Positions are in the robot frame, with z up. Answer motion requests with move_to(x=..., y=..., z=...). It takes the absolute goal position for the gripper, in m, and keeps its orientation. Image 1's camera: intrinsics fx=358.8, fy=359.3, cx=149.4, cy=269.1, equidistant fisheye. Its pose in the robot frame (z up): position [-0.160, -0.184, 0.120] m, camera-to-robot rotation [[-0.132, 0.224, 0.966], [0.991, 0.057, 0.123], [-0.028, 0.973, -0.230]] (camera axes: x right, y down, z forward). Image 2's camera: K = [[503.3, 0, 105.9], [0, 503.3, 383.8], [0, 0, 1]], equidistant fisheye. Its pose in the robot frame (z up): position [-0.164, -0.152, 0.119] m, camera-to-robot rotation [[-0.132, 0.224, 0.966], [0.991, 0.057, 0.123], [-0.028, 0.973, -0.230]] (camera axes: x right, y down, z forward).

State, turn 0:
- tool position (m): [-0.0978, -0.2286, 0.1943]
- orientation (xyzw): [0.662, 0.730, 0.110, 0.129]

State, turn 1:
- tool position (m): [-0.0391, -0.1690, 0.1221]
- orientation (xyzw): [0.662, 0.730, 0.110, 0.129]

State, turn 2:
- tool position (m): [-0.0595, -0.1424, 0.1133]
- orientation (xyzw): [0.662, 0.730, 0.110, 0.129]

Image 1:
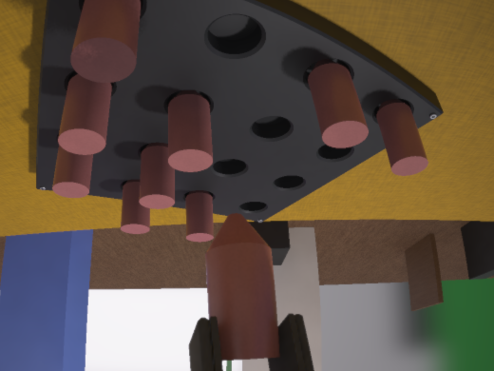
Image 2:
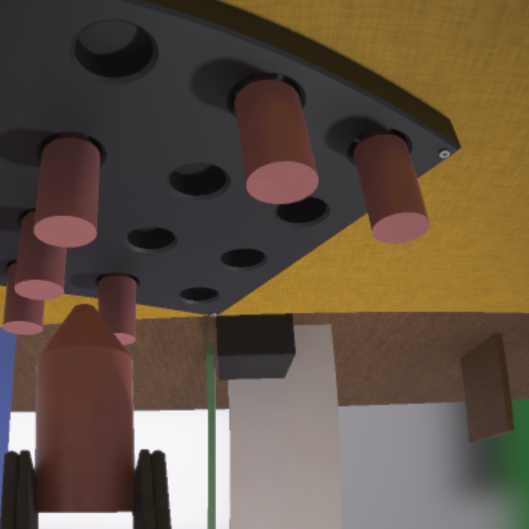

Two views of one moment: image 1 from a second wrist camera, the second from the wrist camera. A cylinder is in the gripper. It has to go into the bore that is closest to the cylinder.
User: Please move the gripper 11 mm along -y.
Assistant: move_to(x=-0.0595, y=-0.1534, z=0.1133)

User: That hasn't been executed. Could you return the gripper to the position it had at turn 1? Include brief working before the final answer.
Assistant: Now at [-0.0595, -0.1424, 0.1133]
Move by [0.0204, -0.0266, 0.0088]
x: -0.0595 + 0.0204 = -0.0391
y: -0.1424 - 0.0266 = -0.1690
z: 0.1133 + 0.0088 = 0.1221
=> move_to(x=-0.0391, y=-0.1690, z=0.1221)

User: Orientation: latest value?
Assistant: [0.662, 0.730, 0.110, 0.129]
